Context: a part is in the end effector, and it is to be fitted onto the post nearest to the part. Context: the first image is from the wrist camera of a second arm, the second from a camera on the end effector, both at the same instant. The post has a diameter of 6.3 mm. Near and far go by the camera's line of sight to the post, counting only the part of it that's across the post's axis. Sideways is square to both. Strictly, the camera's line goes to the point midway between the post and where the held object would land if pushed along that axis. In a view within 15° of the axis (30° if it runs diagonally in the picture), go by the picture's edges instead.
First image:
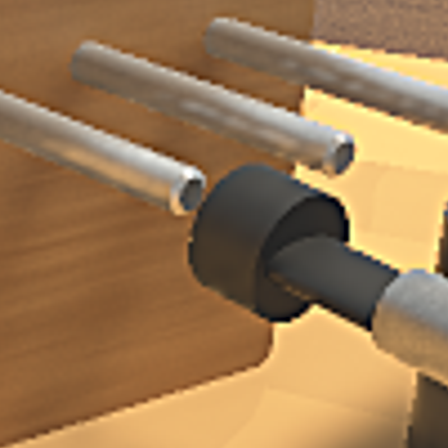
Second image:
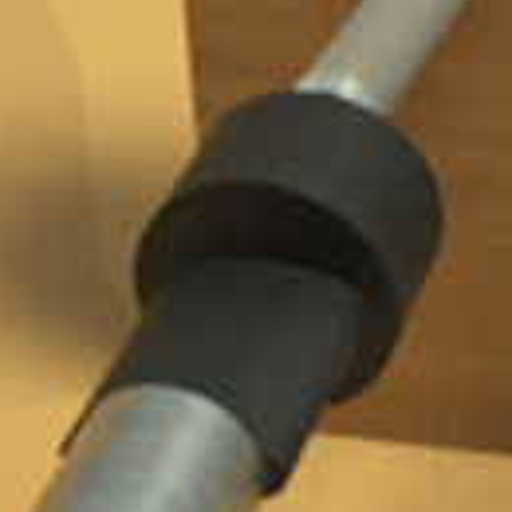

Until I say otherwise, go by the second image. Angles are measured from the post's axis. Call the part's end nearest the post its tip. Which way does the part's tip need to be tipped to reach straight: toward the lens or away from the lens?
Away from the lens, by 3°.
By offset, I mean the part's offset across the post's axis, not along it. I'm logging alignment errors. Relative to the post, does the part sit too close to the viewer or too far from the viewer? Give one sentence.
It sits too far from the viewer.
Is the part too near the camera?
No
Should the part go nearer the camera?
Yes
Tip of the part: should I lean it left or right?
Right.
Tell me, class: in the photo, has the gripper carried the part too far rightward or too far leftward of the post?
It has carried it too far rightward.
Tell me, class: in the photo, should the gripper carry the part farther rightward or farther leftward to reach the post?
It should carry it farther leftward.
